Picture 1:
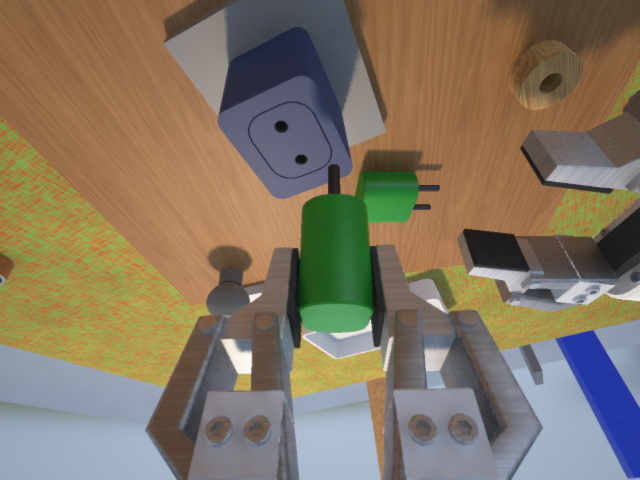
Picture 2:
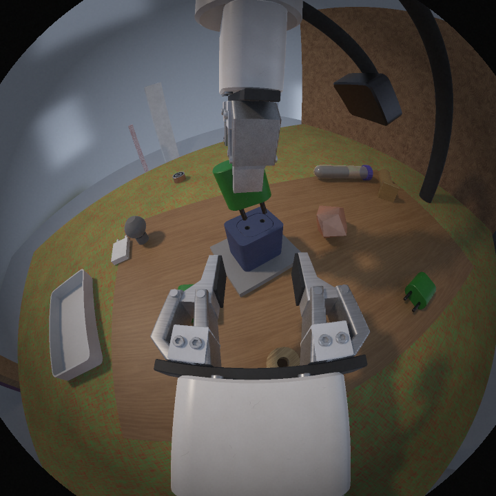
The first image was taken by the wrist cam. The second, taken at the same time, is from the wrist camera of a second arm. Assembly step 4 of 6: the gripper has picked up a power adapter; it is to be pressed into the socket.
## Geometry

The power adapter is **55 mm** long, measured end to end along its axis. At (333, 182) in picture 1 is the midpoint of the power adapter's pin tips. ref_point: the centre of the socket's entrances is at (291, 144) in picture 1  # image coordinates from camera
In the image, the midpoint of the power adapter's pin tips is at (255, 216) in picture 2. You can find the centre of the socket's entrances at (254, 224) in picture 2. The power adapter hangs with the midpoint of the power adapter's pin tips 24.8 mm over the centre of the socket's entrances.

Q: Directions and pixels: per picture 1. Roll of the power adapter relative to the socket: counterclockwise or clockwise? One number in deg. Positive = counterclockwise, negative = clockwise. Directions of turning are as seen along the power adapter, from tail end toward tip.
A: -21

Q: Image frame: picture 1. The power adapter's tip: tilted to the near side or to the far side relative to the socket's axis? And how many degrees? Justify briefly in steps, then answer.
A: Tip at (333, 182)
50 mm back along its center line: (335, 305)
If it were straight, that would be at (349, 292)
The difference has a component of 14.6 px to the far side
At about 1.51 px/mm, that's 14.6 / 1.51 = 9.7 mm
Its tail end leans asin(9.7 / 50) = 11° that way, so its tip points to the near side
Final answer: 11 deg to the near side

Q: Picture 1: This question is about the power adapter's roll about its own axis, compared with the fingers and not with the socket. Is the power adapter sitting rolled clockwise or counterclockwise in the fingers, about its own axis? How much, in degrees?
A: 1 deg clockwise

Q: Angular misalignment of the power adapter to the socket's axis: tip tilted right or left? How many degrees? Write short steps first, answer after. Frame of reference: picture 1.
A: Tip at (333, 182)
50 mm back along its center line: (335, 305)
If it were straight, that would be at (349, 292)
The difference has a component of 13.8 px left
At about 3.14 px/mm, that's 13.8 / 3.14 = 4.4 mm
Its tail end leans asin(4.4 / 50) = 5° that way, so its tip points right
Final answer: 5 deg right
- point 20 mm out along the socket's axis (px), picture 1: (292, 174)
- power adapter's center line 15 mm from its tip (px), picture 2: (250, 203)
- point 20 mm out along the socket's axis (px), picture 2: (253, 209)
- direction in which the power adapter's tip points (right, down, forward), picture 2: [0.28, 0.65, 0.71]
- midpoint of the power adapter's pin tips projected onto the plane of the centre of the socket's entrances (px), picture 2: (256, 234)
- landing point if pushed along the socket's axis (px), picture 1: (328, 144)
